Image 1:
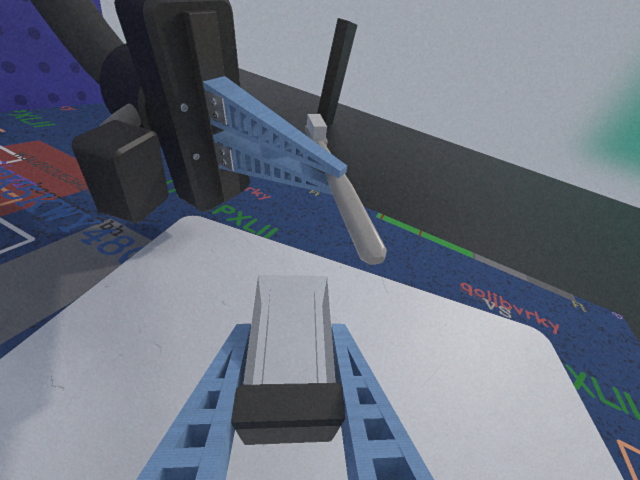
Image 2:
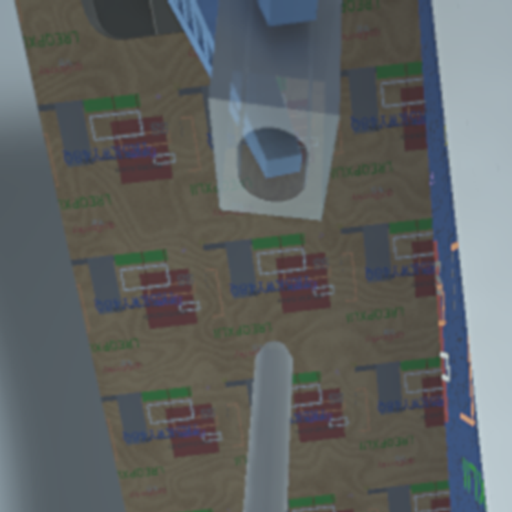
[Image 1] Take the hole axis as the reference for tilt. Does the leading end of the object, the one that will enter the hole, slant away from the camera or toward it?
away
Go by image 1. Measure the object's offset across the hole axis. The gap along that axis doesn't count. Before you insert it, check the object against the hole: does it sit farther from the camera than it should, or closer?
Farther
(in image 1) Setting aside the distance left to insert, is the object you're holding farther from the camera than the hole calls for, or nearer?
Farther
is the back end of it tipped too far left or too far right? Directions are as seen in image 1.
left
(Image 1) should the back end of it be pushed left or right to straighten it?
right
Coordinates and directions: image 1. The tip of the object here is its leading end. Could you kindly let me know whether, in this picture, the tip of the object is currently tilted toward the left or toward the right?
The tip is tilted toward the right.
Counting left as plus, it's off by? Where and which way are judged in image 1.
-36 mm
